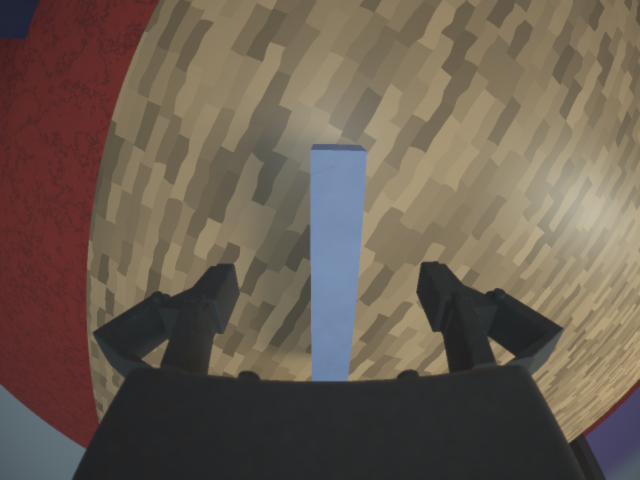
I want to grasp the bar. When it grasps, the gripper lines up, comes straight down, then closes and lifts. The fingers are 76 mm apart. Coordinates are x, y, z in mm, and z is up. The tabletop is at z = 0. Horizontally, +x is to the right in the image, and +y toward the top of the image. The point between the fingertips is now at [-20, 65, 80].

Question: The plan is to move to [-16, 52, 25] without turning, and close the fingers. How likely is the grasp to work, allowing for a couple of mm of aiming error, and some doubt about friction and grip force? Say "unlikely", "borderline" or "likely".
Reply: likely
